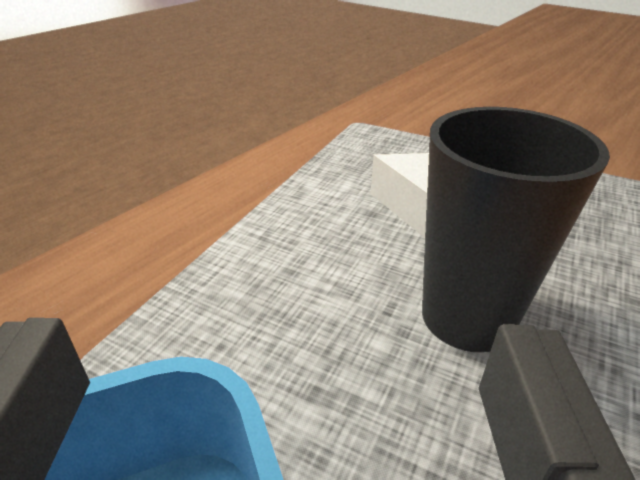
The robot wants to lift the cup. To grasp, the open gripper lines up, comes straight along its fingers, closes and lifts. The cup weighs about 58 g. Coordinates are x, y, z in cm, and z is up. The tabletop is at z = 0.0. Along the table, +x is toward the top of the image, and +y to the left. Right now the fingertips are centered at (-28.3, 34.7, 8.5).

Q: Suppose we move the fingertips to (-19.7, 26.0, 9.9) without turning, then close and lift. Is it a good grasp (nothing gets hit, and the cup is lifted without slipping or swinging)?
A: Yes

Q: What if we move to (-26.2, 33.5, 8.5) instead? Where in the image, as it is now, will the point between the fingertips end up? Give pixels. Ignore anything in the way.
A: (329, 297)

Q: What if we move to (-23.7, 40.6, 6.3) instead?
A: (125, 291)

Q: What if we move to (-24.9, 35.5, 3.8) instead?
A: (270, 365)

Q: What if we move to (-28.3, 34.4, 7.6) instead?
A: (294, 377)

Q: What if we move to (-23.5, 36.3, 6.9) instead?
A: (246, 276)

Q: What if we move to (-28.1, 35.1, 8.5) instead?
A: (266, 348)

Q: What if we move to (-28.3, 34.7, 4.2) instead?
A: (288, 448)

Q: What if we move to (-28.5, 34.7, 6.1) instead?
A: (285, 416)
